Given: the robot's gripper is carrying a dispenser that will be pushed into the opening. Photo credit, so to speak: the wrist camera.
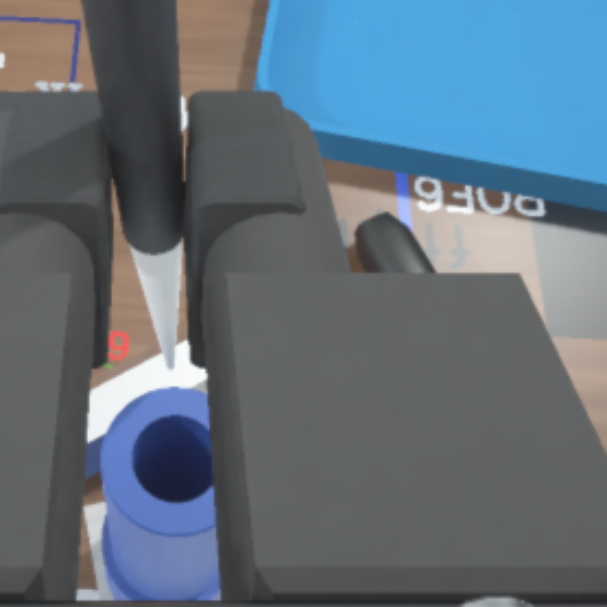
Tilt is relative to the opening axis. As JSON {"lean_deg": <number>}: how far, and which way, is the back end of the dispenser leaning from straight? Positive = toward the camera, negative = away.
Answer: {"lean_deg": 4.5}

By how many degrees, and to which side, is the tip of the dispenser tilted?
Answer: 2.9° to the right

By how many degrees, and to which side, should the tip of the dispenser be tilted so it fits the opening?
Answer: 2.9° to the left

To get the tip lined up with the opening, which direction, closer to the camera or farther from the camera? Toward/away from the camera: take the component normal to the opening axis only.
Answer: Closer

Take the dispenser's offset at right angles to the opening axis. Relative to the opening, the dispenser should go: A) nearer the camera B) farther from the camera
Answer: A

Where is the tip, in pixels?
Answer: (170, 366)

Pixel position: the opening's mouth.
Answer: (176, 458)

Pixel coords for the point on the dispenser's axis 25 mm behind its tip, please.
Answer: (164, 310)

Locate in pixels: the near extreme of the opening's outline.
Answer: (173, 503)

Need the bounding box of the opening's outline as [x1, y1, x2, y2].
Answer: [131, 415, 220, 503]

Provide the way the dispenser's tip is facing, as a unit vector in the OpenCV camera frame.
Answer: [0.06, 0.49, 0.87]

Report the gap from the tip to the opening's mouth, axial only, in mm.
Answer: 0.2

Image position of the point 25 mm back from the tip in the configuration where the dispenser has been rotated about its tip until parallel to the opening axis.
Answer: (173, 298)

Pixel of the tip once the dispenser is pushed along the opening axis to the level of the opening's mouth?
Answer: (170, 367)

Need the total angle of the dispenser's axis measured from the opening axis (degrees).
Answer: 5.3
